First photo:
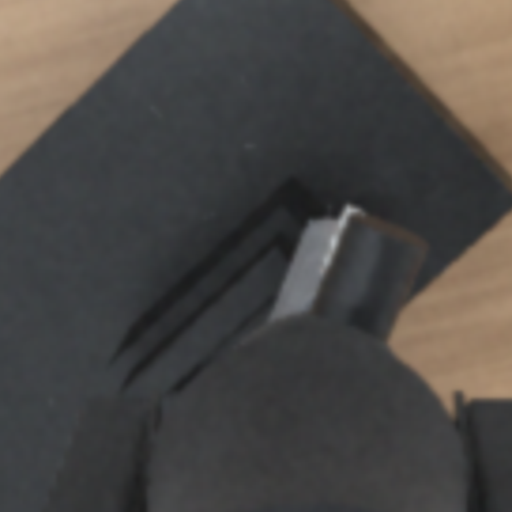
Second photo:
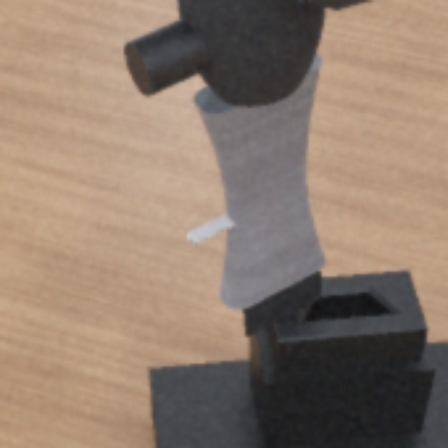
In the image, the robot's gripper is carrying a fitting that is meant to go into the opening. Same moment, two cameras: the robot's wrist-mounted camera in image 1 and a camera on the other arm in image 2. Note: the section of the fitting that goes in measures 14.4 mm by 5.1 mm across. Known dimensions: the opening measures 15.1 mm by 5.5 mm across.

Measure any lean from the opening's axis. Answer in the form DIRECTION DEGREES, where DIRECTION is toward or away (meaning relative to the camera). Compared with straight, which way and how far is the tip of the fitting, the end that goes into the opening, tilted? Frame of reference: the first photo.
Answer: away 5
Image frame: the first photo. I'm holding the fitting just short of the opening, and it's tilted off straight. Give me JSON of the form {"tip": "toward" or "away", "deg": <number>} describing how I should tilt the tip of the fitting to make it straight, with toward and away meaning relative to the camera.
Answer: {"tip": "toward", "deg": 5}
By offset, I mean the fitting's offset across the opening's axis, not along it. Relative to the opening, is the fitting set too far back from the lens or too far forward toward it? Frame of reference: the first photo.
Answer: Too far forward toward the lens, 11 mm.
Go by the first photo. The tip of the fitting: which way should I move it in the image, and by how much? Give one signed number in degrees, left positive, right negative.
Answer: -2°
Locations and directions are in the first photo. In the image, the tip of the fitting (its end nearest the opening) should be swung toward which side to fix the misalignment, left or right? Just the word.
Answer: right
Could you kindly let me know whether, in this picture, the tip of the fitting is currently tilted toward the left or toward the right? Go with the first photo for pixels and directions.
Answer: The tip is tilted toward the left.
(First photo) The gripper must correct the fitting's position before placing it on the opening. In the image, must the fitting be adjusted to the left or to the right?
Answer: To the left
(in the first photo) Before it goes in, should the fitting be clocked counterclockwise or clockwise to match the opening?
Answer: clockwise
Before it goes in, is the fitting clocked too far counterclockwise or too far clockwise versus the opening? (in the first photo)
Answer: counterclockwise
